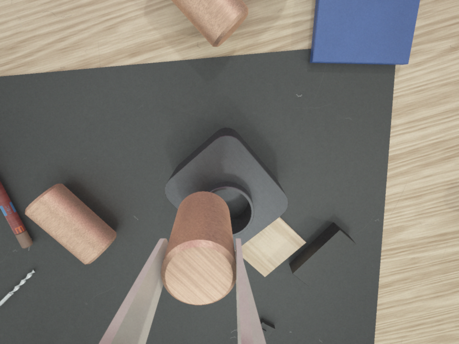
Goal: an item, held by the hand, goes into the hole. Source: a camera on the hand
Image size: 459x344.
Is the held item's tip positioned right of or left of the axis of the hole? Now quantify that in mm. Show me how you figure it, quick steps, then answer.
Tip at [203, 214], hole at [226, 212]
Gap along the axis ≈ 8.2 mm
Pushed straight in, it lands at [204, 208]
Its miss has a component of 22.4 px left
Scale that way ≈ 1.59 px/mm
Offset = 22.4 / 1.59 = 14.1 mm
Answer: 14.1 mm left
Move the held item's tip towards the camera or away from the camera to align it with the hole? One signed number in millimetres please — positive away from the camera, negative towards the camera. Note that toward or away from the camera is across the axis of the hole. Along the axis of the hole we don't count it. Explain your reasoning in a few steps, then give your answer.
Tip at [203, 214], hole at [226, 212]
Gap along the axis ≈ 8.2 mm
Pushed straight in, it lands at [204, 208]
Its miss has a component of 2.4 px towards the camera
Scale that way ≈ 1.46 px/mm
Offset = 2.4 / 1.46 = 1.6 mm
Answer: +1.6
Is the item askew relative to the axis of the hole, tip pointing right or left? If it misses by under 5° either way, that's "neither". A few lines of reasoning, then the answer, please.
Tip at [203, 214]
50 mm back along its center line: [200, 263]
If it were straight, that would be at [195, 263]
The difference has a component of 4.7 px right
At about 2.32 px/mm, that's 4.7 / 2.32 = 2.0 mm
Its back end leans asin(2.0 / 50) = 2° that way, so its tip points left
Answer: neither
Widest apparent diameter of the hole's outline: 50 px
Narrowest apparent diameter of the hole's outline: 45 px
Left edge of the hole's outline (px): [201, 211]
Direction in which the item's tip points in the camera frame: [-0.06, -0.28, 0.96]
